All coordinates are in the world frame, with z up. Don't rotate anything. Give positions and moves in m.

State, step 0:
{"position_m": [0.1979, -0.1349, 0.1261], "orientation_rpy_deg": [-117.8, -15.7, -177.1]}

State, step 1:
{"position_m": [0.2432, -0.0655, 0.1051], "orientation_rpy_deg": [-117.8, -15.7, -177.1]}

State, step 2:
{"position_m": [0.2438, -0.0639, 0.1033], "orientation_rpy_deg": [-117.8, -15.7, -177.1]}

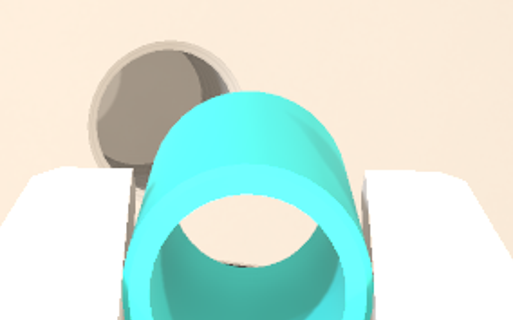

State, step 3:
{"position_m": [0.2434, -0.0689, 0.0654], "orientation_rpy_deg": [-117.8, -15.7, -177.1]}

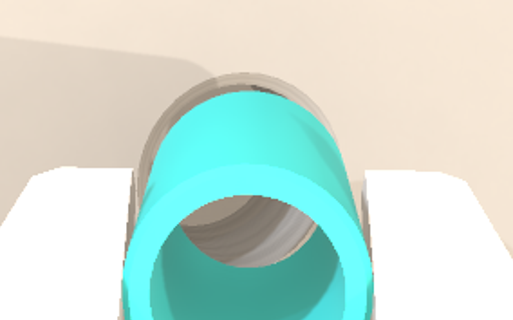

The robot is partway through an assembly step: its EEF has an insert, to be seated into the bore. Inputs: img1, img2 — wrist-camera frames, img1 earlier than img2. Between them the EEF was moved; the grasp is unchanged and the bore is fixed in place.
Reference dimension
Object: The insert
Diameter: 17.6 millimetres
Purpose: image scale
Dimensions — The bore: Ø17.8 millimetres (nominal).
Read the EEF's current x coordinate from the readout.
0.2434
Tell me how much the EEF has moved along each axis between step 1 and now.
[0.0002, -0.0034, -0.0397]
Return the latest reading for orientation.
[-117.8, -15.7, -177.1]
